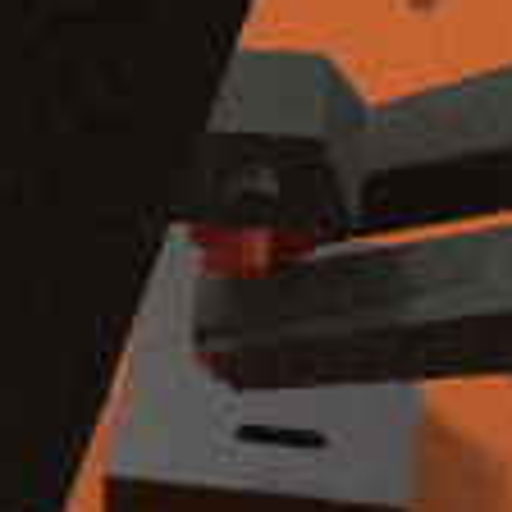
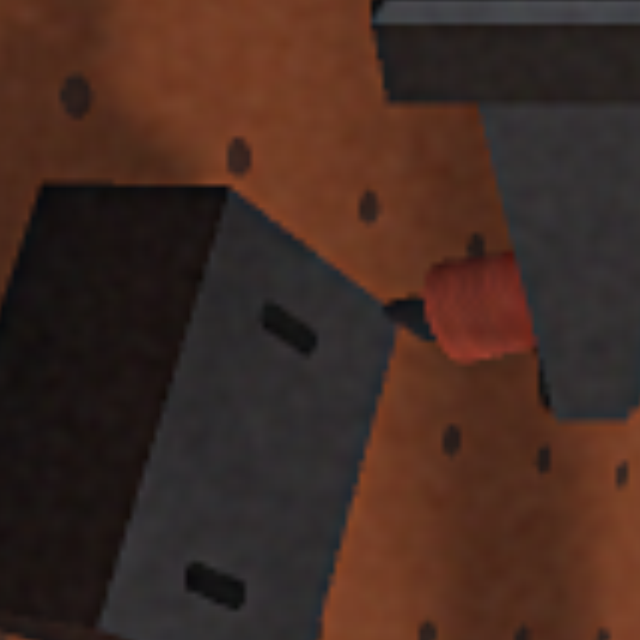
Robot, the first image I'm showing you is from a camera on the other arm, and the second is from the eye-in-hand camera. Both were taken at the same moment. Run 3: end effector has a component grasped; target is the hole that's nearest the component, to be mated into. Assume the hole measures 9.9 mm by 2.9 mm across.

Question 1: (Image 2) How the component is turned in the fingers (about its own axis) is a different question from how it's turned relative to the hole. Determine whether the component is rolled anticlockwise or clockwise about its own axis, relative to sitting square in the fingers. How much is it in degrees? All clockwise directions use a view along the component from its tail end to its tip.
anticlockwise, 2°
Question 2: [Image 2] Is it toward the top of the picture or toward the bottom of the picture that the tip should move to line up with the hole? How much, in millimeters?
down, 1.5 mm
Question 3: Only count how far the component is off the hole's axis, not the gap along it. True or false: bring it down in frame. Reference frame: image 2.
True
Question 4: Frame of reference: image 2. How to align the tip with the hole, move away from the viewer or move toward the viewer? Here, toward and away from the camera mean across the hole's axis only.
toward
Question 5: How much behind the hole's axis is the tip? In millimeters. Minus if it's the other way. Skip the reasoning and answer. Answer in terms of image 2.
4.2
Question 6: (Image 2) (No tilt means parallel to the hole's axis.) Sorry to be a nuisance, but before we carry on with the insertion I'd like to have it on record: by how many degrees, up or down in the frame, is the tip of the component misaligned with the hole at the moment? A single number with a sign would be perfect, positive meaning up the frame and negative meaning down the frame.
-13°
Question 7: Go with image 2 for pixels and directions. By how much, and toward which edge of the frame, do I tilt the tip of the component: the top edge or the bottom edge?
13° toward the top edge
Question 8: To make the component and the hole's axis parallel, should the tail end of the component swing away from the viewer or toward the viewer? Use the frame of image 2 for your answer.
toward
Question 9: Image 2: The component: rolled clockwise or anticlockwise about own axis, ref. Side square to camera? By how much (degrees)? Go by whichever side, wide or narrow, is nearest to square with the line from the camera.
clockwise, 25°
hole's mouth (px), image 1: [281, 436]
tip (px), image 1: [250, 377]
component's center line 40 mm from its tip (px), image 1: [259, 138]
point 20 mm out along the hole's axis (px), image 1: [289, 297]
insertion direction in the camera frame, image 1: [0.04, 0.74, 0.67]
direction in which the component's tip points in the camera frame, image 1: [0.07, 0.57, 0.82]
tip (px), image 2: [405, 321]
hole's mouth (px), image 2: [289, 329]
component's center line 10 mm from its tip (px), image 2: [495, 304]
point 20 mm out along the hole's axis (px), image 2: [461, 340]
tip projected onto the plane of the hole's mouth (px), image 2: [314, 316]
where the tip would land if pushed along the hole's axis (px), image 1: [246, 451]
